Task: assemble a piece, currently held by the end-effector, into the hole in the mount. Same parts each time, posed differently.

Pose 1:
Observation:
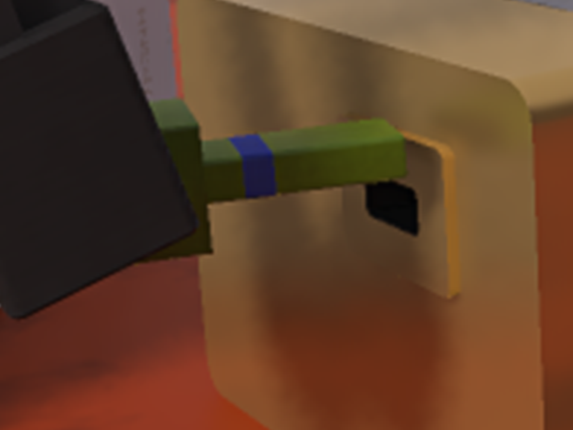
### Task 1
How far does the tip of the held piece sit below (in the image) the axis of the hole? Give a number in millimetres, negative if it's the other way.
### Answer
-5.1
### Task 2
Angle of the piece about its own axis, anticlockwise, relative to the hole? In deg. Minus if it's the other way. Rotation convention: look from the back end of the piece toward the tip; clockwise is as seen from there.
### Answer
+2.6
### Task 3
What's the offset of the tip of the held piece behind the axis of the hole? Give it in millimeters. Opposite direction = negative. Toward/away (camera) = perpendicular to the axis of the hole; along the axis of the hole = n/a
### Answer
-8.0
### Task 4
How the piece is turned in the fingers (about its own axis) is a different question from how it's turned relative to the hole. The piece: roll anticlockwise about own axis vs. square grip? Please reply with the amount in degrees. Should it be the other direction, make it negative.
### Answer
-0.8
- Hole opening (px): [390, 202]

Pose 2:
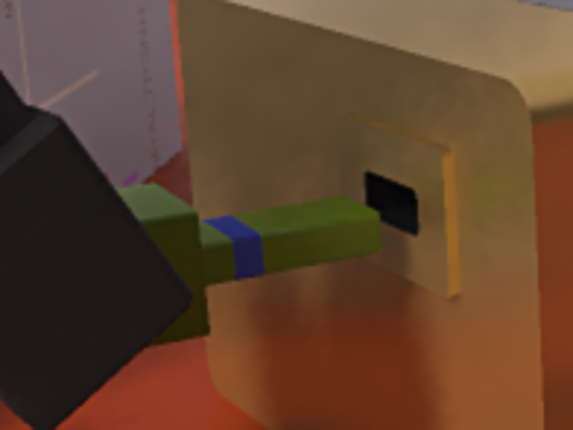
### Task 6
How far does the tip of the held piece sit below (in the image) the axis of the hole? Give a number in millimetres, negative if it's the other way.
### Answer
+1.3
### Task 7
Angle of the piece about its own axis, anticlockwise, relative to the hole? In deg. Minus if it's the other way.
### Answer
+2.8
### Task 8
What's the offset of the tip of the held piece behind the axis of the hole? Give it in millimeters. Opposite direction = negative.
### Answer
+1.2
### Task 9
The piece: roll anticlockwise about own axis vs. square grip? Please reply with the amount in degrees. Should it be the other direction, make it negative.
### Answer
0.0
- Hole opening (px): [390, 202]
